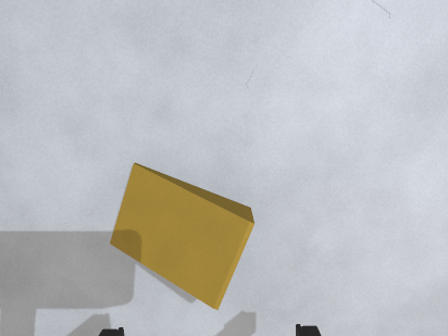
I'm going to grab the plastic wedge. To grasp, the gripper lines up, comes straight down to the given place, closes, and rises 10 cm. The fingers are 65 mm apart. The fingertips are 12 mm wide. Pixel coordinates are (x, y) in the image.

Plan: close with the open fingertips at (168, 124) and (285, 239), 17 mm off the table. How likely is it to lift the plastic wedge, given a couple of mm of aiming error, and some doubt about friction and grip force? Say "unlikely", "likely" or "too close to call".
unlikely
